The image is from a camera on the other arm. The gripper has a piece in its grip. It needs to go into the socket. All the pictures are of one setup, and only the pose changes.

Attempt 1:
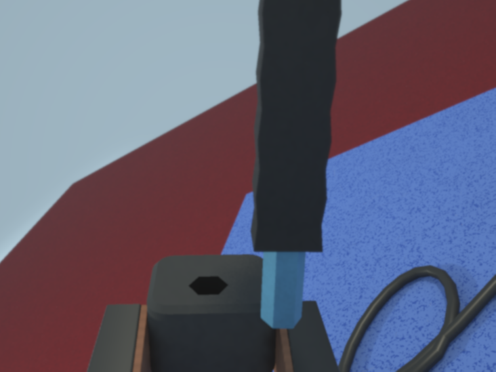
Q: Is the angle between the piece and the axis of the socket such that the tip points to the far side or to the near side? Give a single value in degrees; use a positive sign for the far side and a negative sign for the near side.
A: -1.6

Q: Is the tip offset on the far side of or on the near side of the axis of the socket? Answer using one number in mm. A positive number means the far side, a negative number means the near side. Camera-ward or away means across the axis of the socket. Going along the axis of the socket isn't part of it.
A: -12.0

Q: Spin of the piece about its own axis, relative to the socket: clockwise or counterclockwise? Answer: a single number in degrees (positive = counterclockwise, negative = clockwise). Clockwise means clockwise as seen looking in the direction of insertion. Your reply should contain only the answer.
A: -0.6

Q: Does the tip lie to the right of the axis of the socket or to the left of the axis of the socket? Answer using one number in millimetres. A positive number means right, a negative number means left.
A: 14.8
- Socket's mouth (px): (208, 285)
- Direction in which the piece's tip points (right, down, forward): [-0.01, 0.95, 0.31]

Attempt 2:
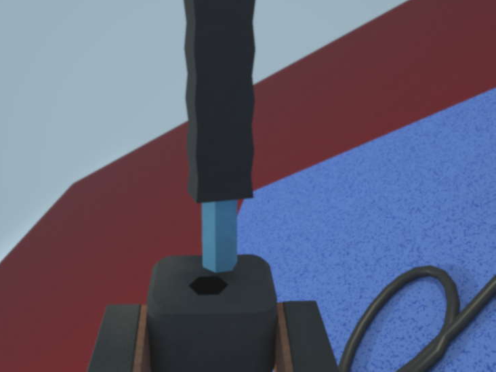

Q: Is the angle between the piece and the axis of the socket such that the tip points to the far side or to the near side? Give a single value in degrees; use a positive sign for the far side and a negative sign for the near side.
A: -3.9

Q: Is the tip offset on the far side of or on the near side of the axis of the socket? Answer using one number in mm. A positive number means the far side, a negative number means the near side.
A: 3.9

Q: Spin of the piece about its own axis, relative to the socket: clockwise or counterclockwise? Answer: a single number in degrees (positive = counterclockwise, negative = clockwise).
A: 14.4

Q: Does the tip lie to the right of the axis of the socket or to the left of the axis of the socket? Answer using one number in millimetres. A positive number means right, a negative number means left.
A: 2.6
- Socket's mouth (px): (208, 285)
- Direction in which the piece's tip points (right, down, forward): [0.00, 0.96, 0.27]

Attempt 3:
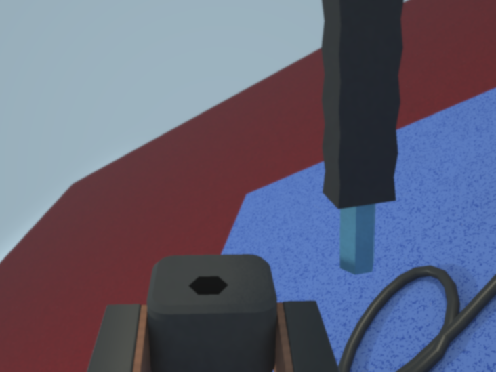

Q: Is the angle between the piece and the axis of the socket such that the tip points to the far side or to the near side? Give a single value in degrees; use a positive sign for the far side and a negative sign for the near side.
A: 1.8

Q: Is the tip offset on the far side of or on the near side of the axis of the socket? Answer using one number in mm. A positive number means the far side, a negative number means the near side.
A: 6.0

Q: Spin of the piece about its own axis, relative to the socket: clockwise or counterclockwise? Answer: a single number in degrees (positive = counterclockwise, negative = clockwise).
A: 9.1

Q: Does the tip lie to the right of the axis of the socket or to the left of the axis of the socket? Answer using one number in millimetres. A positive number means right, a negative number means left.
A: 31.6
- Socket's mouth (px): (208, 285)
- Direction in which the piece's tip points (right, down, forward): [0.07, 0.93, 0.35]

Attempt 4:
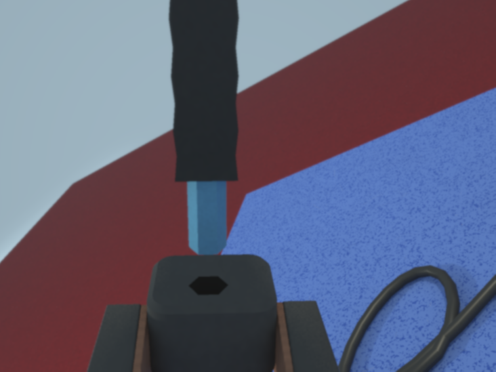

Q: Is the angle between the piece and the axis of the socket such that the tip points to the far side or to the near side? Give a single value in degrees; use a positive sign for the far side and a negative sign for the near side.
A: 0.0

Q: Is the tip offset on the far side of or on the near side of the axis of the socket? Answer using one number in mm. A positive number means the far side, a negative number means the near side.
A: 0.0

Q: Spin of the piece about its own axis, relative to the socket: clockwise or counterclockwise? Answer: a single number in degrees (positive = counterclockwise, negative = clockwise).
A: 0.0

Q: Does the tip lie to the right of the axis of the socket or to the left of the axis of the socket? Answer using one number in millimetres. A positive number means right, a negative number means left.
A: 0.0
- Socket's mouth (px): (208, 285)
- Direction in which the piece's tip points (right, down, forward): [0.01, 0.94, 0.33]

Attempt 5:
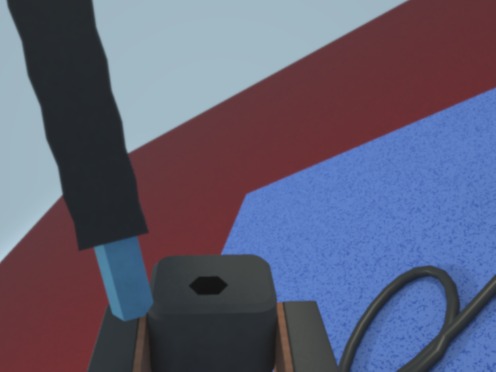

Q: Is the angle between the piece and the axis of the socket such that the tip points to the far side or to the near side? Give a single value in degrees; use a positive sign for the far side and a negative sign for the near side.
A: -1.1

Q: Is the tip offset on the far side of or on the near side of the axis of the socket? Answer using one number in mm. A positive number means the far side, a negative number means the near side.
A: -12.2

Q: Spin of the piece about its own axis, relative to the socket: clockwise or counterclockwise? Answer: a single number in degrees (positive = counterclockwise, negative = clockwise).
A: 12.3

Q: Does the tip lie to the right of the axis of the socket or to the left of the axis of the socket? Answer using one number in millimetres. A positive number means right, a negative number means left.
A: -15.2
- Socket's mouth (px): (208, 285)
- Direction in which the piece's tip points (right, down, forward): [0.17, 0.93, 0.32]

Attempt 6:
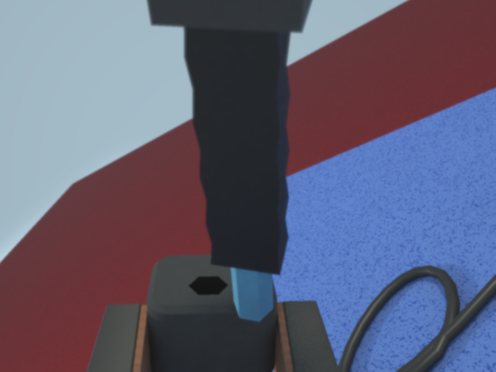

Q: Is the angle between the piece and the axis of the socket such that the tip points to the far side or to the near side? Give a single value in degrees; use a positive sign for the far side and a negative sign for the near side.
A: 20.7

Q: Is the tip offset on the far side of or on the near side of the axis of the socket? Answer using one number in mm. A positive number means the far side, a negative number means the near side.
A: -9.9

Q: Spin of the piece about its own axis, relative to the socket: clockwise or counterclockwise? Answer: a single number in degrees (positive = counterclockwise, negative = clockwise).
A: -16.8

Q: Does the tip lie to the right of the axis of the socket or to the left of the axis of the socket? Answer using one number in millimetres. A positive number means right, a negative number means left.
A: 9.2
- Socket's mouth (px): (208, 285)
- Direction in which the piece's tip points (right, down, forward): [0.07, 0.76, 0.64]

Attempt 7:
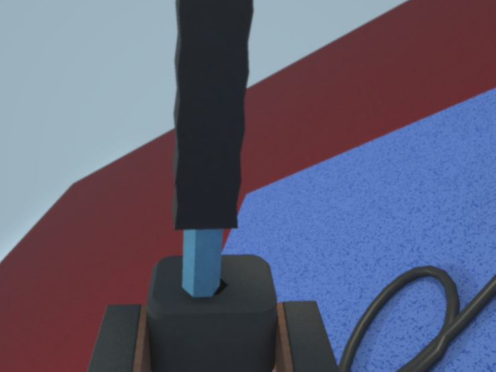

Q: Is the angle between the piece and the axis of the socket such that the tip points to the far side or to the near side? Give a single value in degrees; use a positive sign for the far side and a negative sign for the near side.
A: 3.8

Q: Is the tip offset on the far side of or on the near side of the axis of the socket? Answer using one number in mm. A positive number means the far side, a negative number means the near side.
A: -2.7

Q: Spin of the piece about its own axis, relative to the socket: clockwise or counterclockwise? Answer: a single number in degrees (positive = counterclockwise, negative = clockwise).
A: 6.7

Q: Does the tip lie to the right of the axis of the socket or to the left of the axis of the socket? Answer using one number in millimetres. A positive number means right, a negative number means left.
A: -1.6
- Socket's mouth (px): (208, 285)
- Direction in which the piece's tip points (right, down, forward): [-0.05, 0.92, 0.39]

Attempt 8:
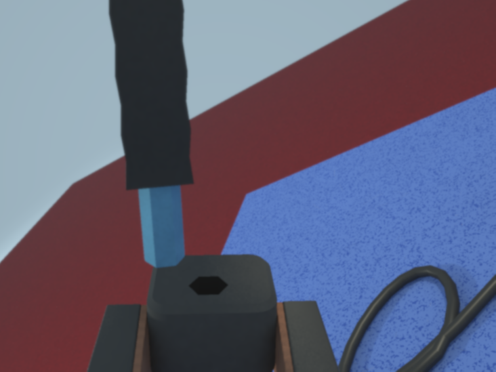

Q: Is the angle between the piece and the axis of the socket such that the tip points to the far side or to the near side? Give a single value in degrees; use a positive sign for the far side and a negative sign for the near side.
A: -2.3

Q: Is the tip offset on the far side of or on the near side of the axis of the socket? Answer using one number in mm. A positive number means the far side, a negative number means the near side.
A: -6.8

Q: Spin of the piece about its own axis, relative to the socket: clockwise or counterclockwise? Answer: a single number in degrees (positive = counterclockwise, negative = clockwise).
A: 8.7

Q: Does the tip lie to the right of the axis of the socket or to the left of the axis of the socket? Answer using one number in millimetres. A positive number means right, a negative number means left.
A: -8.7
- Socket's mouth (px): (208, 285)
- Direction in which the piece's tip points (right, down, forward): [0.04, 0.95, 0.30]
